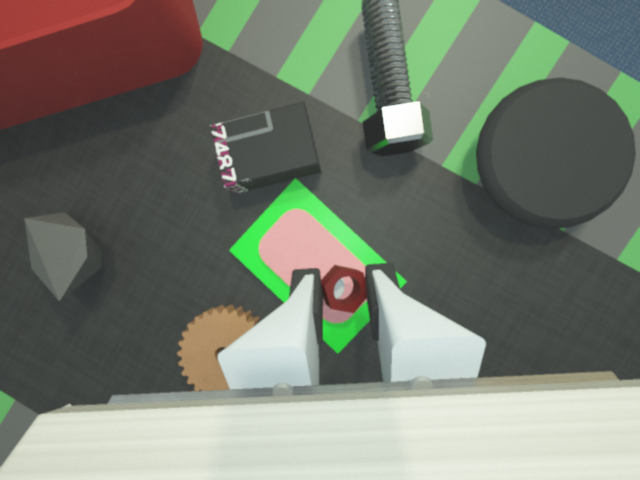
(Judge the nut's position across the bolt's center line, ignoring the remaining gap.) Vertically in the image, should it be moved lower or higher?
Lower

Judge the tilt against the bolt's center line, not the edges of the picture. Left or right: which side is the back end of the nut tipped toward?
Right

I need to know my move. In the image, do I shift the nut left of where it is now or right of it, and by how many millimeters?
Left of it, 3.2 mm
